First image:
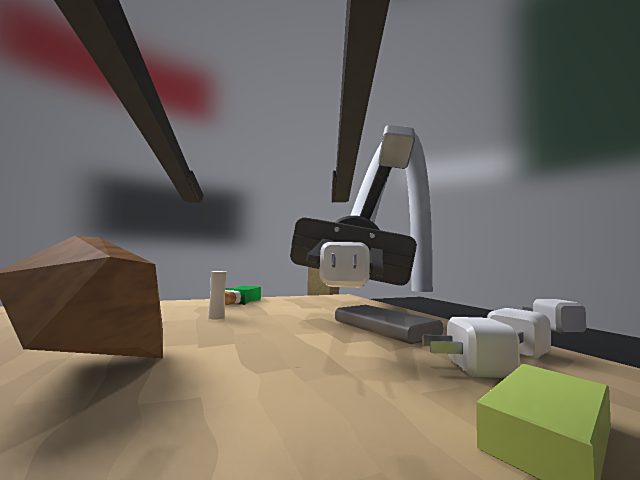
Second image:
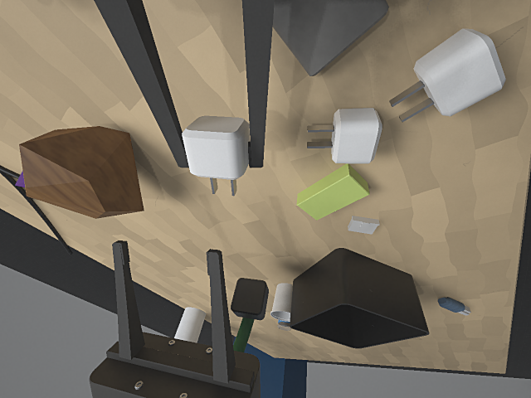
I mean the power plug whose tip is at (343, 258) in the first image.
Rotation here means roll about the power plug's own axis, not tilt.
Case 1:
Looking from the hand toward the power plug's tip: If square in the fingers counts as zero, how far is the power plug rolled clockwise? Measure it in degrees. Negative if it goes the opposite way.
+10
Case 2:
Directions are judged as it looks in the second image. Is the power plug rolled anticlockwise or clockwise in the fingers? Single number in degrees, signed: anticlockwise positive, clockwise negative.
-10
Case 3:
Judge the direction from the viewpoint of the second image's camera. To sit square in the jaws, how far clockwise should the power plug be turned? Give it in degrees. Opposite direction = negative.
-10
